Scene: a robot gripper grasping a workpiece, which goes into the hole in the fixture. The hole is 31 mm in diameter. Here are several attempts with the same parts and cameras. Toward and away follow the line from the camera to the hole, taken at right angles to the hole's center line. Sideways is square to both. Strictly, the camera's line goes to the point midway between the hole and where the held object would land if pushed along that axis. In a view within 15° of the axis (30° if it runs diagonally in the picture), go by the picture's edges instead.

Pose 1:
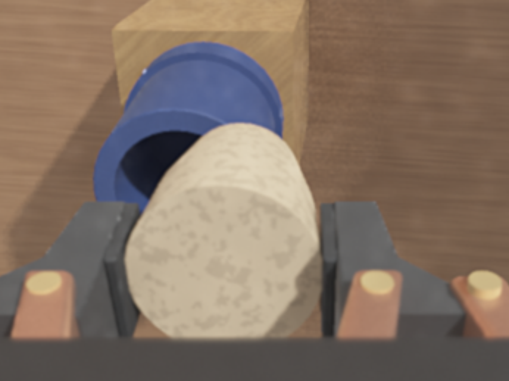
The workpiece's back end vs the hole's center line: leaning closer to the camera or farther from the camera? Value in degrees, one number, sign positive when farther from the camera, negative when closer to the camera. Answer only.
0.0

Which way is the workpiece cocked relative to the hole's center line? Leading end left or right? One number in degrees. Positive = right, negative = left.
0.0

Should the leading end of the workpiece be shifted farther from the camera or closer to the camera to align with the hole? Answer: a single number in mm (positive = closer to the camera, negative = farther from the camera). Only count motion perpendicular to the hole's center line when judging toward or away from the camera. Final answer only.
-13
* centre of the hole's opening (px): [181, 193]
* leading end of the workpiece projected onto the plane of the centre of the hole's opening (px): [245, 159]
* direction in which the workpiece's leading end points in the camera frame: [0.00, -0.50, 0.87]
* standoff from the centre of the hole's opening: 9 mm

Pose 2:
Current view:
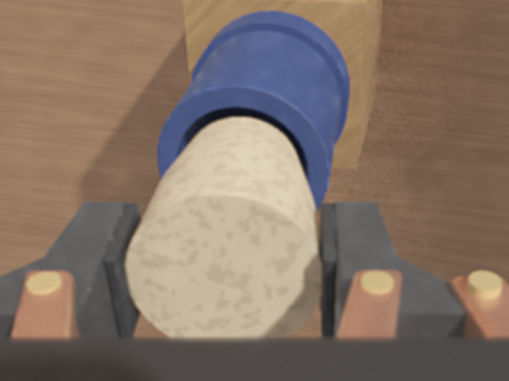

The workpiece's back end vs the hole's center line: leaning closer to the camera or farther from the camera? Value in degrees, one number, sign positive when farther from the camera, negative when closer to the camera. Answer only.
-2.5

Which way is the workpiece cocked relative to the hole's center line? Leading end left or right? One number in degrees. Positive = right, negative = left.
-5.9

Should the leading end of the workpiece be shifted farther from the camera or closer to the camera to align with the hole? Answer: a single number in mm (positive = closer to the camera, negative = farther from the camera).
-7
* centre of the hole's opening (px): [242, 169]
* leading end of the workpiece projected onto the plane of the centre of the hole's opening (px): [252, 144]
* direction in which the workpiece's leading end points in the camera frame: [0.00, -0.56, 0.83]
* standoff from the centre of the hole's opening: 12 mm

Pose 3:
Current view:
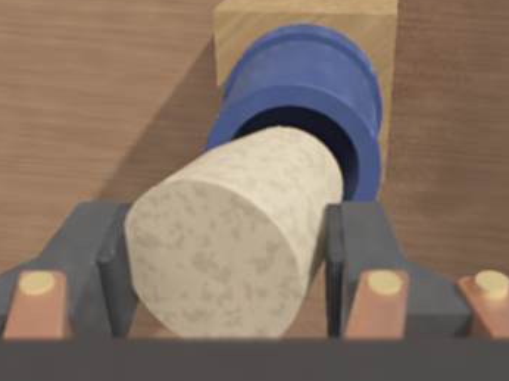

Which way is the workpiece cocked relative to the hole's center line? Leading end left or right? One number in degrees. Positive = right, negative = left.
+15.6

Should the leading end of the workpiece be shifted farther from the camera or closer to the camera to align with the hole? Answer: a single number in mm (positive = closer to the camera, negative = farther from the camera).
-2
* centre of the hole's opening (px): [291, 171]
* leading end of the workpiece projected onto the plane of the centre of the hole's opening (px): [291, 161]
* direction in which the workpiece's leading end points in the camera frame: [0.33, -0.45, 0.83]
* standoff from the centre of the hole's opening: 11 mm

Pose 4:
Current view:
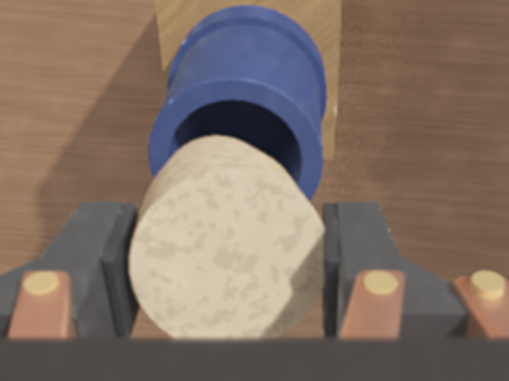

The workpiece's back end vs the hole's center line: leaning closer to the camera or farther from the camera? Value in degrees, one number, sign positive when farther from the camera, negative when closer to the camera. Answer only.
-13.2

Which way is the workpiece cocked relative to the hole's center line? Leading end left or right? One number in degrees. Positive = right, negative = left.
-7.5
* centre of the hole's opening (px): [235, 162]
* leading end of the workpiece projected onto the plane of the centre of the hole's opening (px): [223, 160]
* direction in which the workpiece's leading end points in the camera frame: [-0.18, -0.38, 0.91]
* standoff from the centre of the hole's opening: 14 mm

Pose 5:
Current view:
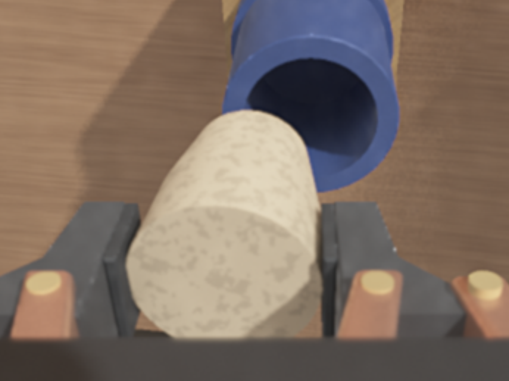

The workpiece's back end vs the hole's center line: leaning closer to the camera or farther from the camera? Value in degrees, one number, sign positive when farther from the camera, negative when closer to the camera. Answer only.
-0.3

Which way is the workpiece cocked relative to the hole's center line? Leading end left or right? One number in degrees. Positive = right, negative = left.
+2.2

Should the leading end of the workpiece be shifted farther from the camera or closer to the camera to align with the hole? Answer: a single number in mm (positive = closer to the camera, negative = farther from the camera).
+1
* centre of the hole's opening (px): [310, 121]
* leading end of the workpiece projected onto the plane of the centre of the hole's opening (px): [257, 121]
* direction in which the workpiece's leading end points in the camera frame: [0.06, -0.62, 0.78]
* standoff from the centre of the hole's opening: 18 mm

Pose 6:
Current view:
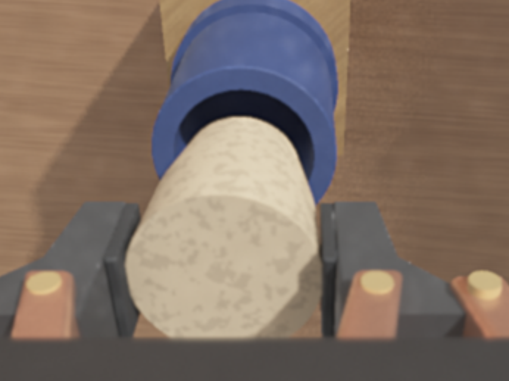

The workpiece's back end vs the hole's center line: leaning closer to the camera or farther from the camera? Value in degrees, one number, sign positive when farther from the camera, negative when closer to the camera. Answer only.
0.0

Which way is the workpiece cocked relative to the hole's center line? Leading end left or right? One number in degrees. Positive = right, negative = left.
0.0

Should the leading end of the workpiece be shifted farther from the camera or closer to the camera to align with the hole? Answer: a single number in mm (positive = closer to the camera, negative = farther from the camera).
0
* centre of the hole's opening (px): [244, 156]
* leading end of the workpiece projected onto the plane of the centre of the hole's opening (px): [244, 156]
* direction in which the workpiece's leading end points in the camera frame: [0.00, -0.56, 0.83]
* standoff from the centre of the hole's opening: 6 mm

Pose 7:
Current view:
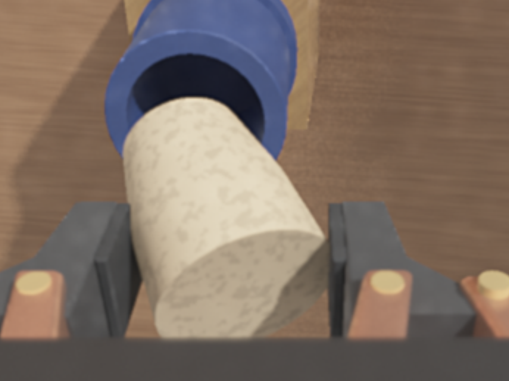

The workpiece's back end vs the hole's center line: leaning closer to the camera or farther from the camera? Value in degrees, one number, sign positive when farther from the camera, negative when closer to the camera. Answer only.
+8.9

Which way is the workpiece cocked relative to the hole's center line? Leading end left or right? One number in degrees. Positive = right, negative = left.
-28.3

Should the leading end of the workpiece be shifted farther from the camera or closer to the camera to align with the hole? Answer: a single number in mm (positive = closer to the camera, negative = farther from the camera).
-2
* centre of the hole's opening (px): [196, 121]
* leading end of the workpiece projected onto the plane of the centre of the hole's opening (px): [194, 112]
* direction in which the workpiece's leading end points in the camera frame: [-0.39, -0.73, 0.56]
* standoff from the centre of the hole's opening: 17 mm
